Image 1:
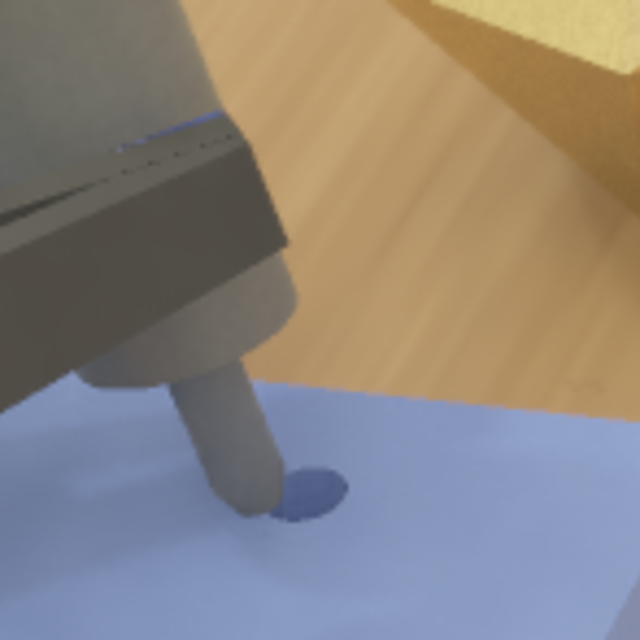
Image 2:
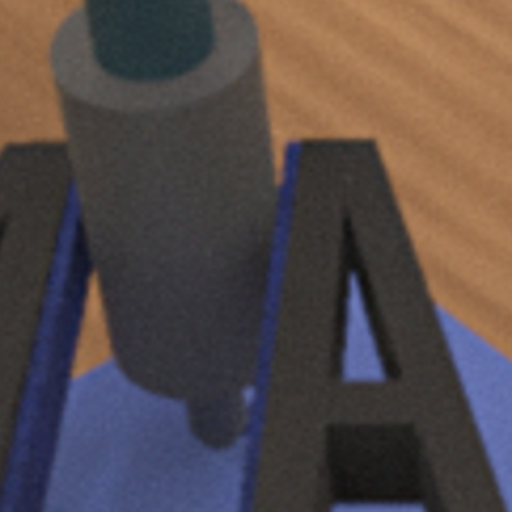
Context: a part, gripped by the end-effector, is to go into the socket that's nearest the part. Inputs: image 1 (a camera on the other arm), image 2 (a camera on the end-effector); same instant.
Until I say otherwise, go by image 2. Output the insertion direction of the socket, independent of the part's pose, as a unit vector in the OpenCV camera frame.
[-0.16, 0.73, 0.66]
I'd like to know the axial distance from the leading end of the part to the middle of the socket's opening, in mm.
0 mm
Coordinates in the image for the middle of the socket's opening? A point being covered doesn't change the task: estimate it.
(222, 415)
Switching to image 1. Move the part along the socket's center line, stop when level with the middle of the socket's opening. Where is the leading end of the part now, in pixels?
(262, 510)
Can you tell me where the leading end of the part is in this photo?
(260, 505)
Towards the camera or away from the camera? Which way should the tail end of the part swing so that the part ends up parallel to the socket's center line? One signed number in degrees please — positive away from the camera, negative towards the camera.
-11
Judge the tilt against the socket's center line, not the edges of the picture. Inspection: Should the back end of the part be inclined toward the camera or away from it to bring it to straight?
The back end should be inclined 11° toward the camera.
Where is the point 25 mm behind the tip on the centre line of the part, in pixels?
(83, 88)
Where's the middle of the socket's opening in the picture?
(305, 494)
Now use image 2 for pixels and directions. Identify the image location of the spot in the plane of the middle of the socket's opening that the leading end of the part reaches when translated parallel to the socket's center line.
(220, 440)
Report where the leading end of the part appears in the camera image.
(220, 437)
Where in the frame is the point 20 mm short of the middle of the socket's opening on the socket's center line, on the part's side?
(250, 210)
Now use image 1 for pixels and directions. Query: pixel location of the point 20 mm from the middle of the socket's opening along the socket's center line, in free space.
(208, 190)
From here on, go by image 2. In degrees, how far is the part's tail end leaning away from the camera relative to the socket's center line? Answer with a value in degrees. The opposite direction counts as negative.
-3
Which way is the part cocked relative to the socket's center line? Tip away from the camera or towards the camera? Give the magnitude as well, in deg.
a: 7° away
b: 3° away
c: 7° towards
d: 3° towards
b
